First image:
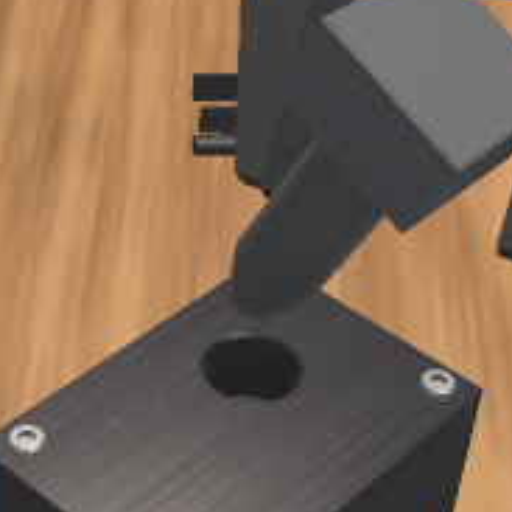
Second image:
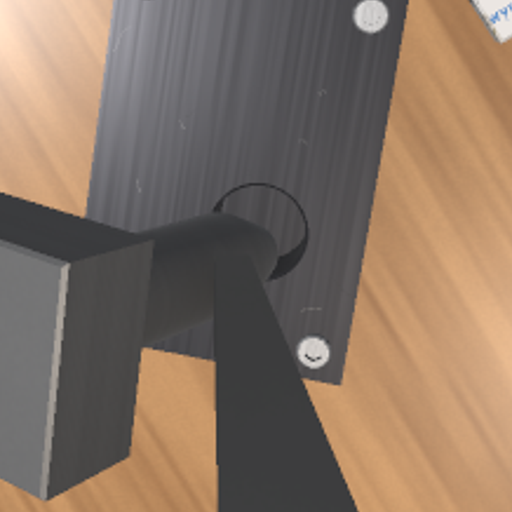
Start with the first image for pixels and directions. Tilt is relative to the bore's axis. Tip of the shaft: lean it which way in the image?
Right
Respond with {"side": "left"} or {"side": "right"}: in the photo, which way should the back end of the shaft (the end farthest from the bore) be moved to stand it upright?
{"side": "left"}
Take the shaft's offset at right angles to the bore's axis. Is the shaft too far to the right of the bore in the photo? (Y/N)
N
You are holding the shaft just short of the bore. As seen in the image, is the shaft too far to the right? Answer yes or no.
No
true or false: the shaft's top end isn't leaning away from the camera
true
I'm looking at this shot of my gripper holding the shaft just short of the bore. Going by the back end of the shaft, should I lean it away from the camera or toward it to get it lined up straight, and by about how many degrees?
Away from the camera, 14.4°
